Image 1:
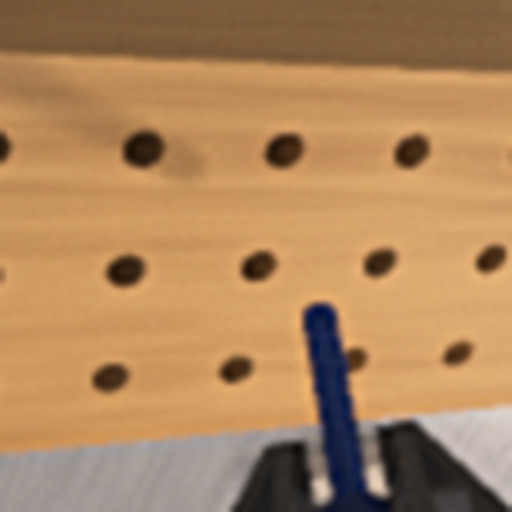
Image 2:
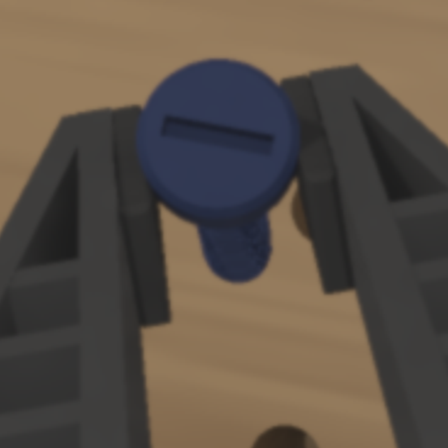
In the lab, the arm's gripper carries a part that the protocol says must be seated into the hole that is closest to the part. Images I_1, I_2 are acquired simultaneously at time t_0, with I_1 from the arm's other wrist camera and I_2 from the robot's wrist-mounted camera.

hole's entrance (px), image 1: (259, 266)
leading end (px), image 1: (318, 312)
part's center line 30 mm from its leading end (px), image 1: (346, 470)
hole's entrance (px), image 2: (327, 208)
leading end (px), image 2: (237, 250)
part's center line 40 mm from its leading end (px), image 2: (218, 140)
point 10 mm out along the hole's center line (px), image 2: (305, 205)
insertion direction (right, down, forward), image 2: [0.22, 0.16, 0.96]
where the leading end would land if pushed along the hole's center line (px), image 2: (284, 250)
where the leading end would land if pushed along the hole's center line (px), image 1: (282, 245)
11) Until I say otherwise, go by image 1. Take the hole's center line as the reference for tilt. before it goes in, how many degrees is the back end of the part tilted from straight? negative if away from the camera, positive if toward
-6°
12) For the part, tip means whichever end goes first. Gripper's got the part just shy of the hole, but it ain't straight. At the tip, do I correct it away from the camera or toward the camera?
Away
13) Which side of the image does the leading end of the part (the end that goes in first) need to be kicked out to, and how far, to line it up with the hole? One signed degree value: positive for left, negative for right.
14°
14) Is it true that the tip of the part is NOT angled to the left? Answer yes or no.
yes
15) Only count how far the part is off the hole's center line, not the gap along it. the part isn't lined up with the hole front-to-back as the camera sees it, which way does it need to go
back, away from the camera
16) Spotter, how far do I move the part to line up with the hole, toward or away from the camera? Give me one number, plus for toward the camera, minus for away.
-2.0 mm
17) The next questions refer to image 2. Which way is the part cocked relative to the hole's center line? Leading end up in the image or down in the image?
down
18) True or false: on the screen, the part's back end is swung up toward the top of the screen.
True
